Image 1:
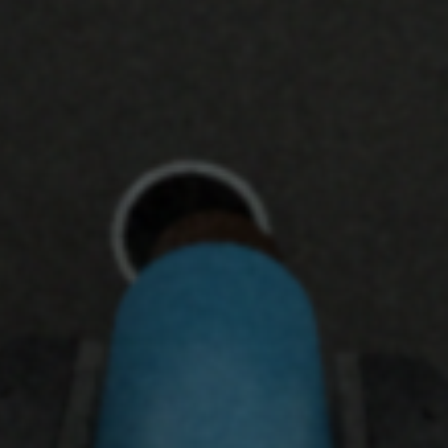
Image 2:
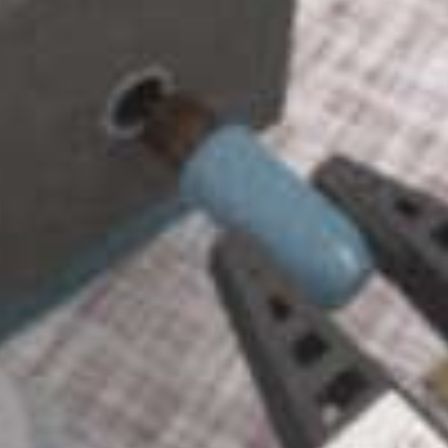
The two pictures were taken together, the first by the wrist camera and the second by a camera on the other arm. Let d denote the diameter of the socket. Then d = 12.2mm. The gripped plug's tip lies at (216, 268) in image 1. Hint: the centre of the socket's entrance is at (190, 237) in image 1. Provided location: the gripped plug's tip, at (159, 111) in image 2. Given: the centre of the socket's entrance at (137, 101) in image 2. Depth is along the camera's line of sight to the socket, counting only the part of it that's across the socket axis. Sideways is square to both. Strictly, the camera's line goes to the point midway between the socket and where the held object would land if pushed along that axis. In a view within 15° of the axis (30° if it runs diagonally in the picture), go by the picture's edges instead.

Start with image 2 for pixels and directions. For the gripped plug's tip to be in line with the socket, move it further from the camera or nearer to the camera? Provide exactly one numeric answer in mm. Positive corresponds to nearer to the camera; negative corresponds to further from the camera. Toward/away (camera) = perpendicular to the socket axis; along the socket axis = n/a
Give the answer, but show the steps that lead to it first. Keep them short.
Image 2: leading end at (159, 111), socket at (137, 101)
Image 1: leading end at (216, 268), socket at (190, 237)
Let g be the gap along the axis, d the offset away from image 2's camera, and s the offset downward in image 2
s ≈ -1.3 mm
In image 2 it looks 3.9 mm out along the axis: 0.86 g + 0.51 d = 3.9
In image 1 it looks 2.4 mm out along the axis: 0.33 g + 0.8 d + 0.51 s = 2.4
Solving: g = 3.0 mm, d = 2.6 mm
Answer: 2.6
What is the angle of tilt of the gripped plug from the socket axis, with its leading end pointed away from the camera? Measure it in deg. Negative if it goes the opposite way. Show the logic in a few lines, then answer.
If it were straight, the gripped plug would be seen about 60° from end-on
It's seen about 63° from end-on
Its tail end leans 63 - 60 = 3° further from the camera, so its leading end points nearer to the camera
Answer: -3
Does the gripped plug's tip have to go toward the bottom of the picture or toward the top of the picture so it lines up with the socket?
down
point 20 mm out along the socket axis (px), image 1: (180, 323)
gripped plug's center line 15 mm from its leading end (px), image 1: (215, 343)
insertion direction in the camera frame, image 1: [0.05, -0.37, 0.93]
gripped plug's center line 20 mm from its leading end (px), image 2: (237, 183)
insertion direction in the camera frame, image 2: [-0.69, -0.58, 0.44]
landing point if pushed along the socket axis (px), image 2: (148, 101)
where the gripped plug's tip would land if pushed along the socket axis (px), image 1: (217, 256)
